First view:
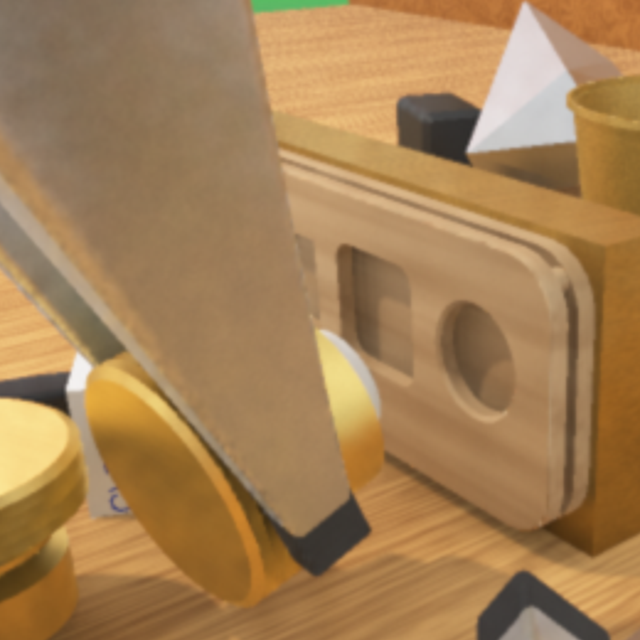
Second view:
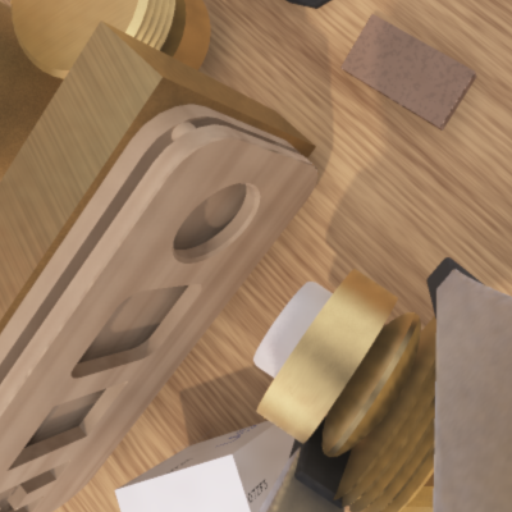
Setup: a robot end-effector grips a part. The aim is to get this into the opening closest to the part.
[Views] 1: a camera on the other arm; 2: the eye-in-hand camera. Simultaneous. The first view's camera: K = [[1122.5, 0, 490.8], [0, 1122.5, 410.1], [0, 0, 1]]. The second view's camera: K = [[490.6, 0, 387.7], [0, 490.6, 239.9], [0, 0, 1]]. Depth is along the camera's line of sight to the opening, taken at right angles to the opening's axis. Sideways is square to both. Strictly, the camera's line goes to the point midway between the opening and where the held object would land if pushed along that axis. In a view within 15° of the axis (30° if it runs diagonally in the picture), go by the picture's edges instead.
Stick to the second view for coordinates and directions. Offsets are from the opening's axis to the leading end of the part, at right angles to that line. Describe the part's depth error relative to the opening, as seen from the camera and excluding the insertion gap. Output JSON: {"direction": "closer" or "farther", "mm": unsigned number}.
{"direction": "closer", "mm": 1}

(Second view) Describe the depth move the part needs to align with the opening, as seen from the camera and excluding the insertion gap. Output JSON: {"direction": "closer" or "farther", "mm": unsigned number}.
{"direction": "farther", "mm": 1}

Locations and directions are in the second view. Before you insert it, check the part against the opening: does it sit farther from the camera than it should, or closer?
Closer

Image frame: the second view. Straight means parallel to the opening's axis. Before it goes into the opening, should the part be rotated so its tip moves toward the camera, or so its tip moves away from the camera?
It should be rotated so its tip moves away from the camera.

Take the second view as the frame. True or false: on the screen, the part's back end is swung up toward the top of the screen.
True

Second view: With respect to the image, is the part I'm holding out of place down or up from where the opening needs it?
down

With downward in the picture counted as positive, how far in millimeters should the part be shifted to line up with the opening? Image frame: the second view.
-5 mm
